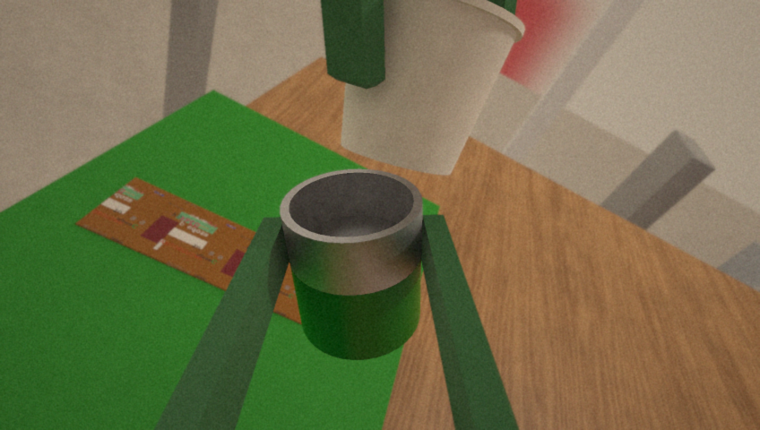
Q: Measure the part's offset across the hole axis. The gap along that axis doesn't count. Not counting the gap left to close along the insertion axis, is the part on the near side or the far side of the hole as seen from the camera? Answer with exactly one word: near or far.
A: far
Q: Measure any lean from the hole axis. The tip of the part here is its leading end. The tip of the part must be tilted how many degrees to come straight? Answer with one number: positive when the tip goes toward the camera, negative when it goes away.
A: -17°
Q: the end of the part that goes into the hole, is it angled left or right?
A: left
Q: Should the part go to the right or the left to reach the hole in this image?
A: The left
